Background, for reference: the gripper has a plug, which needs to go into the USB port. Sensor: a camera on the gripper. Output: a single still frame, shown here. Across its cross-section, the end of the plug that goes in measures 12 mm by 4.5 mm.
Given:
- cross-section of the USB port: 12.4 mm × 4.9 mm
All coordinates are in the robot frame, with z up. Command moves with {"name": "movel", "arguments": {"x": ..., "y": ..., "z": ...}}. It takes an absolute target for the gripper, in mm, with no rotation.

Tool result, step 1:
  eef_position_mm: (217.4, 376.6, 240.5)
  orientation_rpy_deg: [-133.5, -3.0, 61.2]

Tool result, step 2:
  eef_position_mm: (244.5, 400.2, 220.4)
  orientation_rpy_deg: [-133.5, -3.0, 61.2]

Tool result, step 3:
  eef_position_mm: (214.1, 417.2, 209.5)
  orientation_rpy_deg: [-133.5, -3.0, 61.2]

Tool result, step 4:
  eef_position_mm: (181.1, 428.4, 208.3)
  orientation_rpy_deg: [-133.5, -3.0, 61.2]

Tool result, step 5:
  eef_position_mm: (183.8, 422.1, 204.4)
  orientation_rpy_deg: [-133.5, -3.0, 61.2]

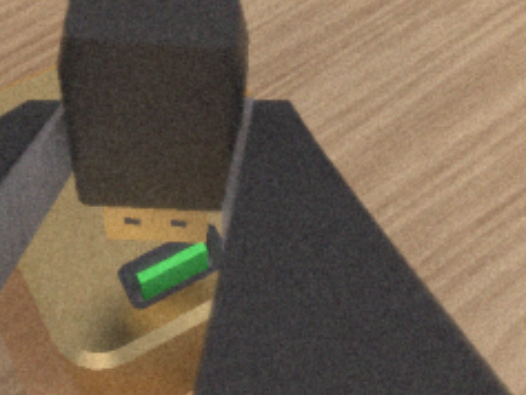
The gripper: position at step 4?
(181.1, 428.4, 208.3)

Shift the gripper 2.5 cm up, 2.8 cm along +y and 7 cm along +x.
{"name": "movel", "arguments": {"x": 253.8, "y": 450.1, "z": 229.4}}
